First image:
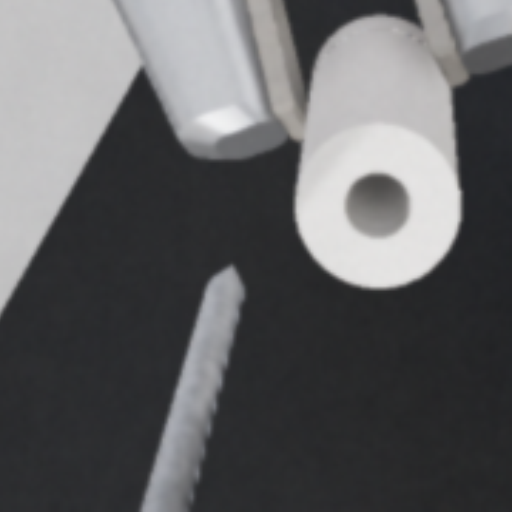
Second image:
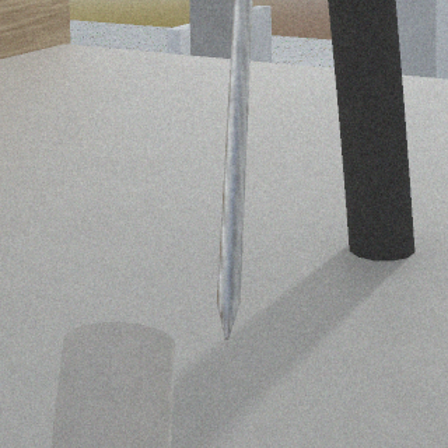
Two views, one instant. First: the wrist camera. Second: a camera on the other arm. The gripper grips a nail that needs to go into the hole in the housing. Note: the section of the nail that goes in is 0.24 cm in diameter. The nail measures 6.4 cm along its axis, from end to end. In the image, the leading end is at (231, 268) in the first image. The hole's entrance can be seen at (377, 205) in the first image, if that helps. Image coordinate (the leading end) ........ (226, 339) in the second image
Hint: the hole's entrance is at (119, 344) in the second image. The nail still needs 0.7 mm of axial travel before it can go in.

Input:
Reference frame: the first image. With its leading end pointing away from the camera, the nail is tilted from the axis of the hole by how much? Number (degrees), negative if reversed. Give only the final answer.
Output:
-2

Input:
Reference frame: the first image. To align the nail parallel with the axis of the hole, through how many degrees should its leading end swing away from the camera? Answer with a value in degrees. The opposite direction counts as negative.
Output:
2

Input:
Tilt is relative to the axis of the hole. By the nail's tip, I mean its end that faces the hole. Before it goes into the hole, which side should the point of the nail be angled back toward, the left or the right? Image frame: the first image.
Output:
It should be angled back toward the left.

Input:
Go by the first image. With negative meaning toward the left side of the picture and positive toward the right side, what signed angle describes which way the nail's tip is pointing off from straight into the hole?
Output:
+2°

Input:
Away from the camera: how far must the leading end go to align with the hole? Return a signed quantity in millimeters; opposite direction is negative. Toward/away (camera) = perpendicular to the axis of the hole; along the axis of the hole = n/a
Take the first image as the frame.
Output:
-5.2
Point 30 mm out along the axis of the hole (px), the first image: (372, 413)
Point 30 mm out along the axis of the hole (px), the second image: (139, 89)
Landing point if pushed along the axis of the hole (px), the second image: (226, 346)
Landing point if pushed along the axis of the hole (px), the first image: (232, 264)

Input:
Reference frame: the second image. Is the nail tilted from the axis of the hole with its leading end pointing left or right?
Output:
Left
